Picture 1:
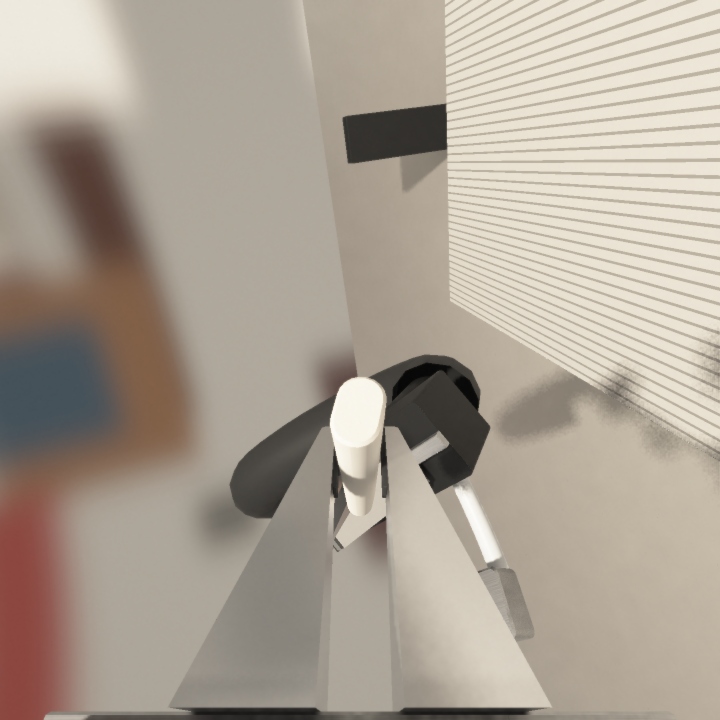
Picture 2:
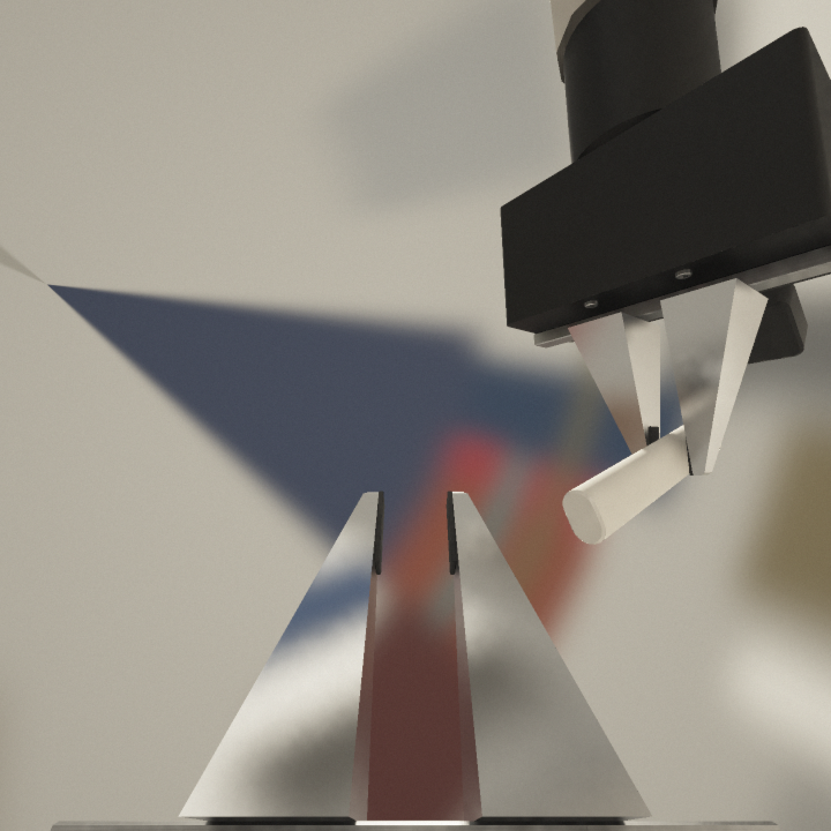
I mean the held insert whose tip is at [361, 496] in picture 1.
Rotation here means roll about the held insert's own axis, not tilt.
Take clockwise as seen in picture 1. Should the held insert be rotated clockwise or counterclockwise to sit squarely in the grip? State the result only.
counterclockwise
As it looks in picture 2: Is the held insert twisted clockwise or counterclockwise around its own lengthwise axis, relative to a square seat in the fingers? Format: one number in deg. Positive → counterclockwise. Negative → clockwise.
13
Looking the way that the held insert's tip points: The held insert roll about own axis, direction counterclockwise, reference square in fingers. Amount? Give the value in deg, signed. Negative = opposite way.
-13
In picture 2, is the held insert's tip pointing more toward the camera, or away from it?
toward
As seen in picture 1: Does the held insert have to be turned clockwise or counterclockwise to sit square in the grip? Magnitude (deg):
counterclockwise, 13 degrees
